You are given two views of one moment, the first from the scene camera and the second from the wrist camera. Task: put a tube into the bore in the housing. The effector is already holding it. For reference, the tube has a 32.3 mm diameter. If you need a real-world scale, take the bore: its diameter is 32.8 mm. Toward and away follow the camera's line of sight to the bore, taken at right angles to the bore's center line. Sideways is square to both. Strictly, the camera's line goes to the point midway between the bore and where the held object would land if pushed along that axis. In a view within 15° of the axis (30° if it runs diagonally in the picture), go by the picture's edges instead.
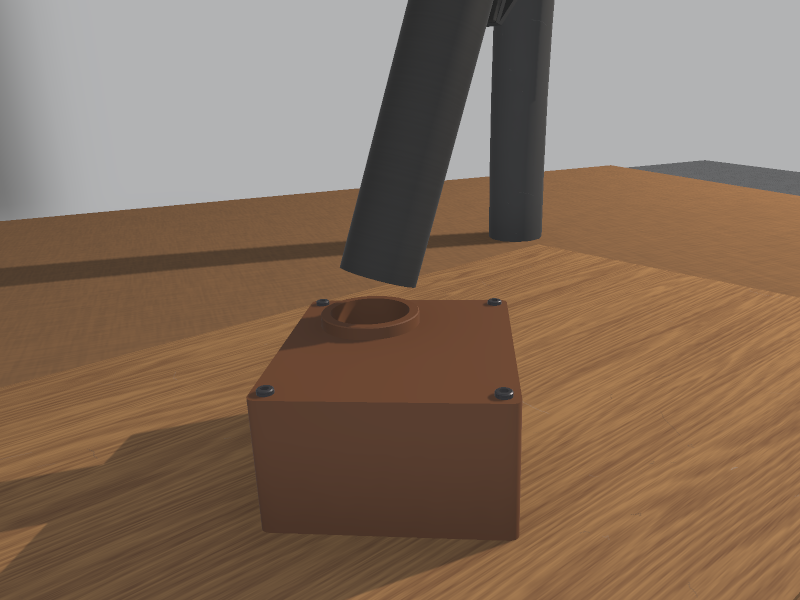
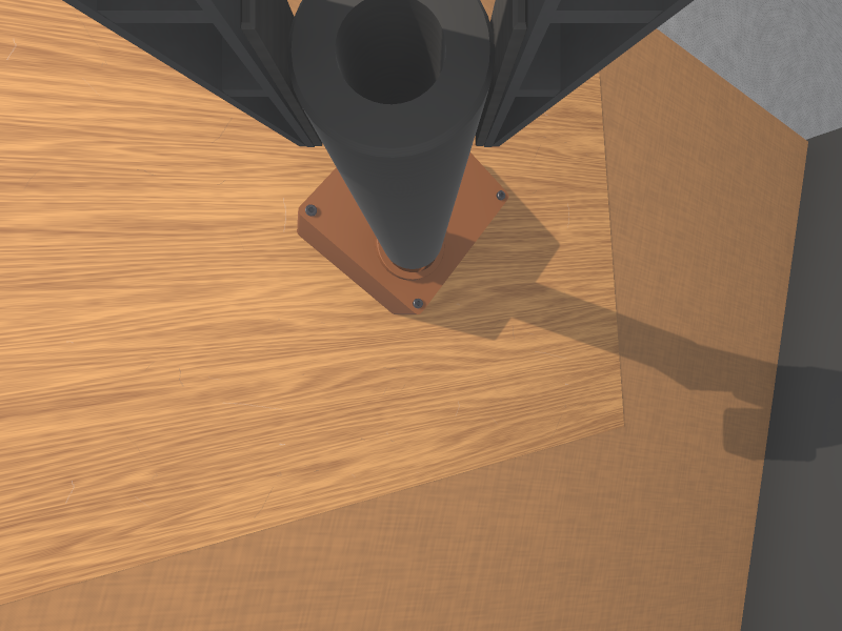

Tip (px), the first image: (377,276)
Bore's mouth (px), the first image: (370,310)
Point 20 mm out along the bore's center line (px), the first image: (367,264)
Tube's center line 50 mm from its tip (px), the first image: (409,157)
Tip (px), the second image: (412,238)
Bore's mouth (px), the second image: (412,243)
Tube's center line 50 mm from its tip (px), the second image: (408,209)
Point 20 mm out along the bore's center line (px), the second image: (424,236)
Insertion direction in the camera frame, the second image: [-0.35, 0.00, 0.94]
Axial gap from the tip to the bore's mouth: 1.36 cm
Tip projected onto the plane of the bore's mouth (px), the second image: (404,243)
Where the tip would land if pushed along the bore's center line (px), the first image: (379,308)
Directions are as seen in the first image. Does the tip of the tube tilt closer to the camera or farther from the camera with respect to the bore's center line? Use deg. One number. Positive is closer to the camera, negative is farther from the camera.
+10
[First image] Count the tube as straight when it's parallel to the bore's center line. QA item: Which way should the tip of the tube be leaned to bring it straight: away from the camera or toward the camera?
The tip should be leaned 10° away from the camera.
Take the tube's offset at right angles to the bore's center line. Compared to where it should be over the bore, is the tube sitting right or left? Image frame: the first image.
right
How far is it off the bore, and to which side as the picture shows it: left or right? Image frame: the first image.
3.9 mm to the right
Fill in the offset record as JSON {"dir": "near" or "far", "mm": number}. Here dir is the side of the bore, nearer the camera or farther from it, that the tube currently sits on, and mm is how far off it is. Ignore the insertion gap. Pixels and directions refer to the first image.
{"dir": "far", "mm": 2.5}
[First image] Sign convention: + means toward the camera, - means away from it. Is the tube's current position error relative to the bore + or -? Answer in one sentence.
The error is -.
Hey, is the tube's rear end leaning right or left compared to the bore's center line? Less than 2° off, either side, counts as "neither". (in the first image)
Right
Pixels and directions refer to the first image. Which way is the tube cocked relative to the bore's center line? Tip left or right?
Left
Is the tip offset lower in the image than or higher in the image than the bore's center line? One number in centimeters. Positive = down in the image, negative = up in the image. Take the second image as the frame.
-0.23
